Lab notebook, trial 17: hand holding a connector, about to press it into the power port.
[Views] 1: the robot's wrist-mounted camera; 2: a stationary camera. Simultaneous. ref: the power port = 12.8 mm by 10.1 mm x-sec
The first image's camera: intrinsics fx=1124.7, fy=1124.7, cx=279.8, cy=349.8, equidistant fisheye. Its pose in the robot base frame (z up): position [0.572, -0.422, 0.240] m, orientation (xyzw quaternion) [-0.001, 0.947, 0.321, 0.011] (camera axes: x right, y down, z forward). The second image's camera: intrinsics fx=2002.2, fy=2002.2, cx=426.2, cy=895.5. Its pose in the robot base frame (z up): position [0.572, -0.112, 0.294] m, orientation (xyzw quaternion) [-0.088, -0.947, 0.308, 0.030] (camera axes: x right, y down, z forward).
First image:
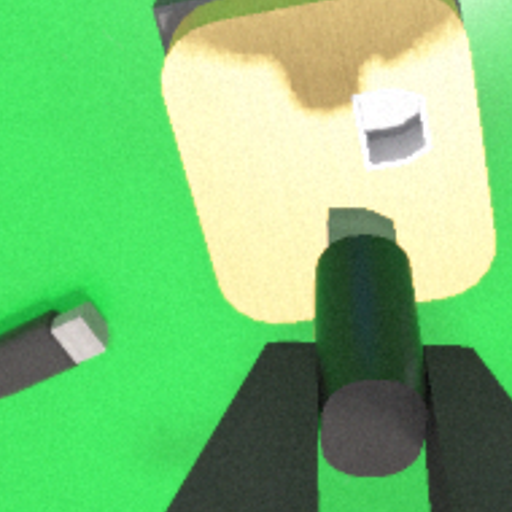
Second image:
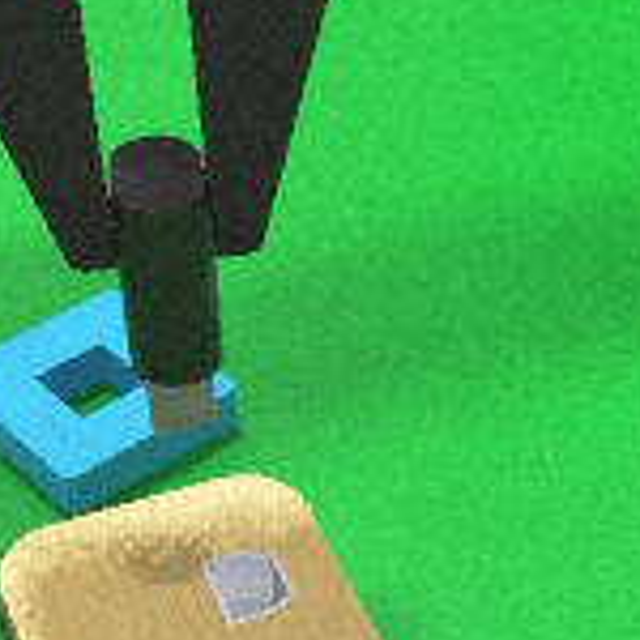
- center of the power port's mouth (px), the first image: (393, 127)
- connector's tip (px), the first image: (358, 243)
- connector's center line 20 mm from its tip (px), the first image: (366, 332)
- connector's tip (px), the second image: (181, 402)
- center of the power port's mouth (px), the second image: (249, 584)
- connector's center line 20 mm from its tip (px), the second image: (169, 287)
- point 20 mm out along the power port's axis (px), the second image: (240, 488)
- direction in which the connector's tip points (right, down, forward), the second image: [-0.02, 0.56, 0.83]
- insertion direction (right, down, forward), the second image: [0.00, 0.59, 0.81]
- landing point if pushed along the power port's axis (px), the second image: (204, 589)
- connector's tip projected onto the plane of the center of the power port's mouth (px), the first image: (350, 126)

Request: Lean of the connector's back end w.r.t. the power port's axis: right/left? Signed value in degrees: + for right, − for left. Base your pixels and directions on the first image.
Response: 0

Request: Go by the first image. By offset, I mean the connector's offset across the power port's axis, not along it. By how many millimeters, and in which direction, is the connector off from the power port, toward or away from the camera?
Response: 1.1 mm toward the camera

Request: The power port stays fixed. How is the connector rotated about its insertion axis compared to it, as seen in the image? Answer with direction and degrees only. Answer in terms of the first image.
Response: clockwise 13 degrees

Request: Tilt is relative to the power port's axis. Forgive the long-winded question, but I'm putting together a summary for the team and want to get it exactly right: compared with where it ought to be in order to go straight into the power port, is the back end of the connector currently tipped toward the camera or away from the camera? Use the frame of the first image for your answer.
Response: Away

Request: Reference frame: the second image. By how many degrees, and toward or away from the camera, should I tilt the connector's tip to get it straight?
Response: 2 degrees, toward the camera.

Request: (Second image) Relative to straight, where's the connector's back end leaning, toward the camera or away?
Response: It's leaning toward the camera.
